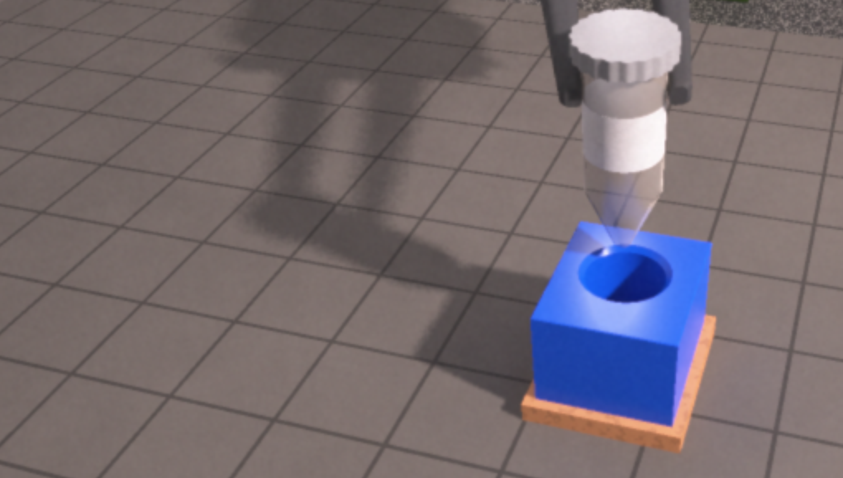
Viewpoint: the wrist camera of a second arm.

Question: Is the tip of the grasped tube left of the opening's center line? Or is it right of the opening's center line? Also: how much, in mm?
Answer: left, 1.1 mm
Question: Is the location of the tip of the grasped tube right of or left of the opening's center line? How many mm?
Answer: left, 1.1 mm
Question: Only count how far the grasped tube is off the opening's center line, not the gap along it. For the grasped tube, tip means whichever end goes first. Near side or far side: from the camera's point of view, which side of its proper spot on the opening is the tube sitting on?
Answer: Far side
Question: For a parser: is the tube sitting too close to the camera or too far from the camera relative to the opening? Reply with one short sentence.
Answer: It is too far from the camera.
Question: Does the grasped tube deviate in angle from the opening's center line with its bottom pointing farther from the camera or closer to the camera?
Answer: farther
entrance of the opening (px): (625, 272)
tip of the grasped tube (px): (622, 241)
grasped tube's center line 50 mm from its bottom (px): (624, 93)
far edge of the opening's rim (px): (625, 247)
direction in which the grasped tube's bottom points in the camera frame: [0.02, 0.72, 0.69]
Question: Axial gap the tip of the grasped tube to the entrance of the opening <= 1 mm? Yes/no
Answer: no
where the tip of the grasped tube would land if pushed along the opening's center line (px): (621, 259)
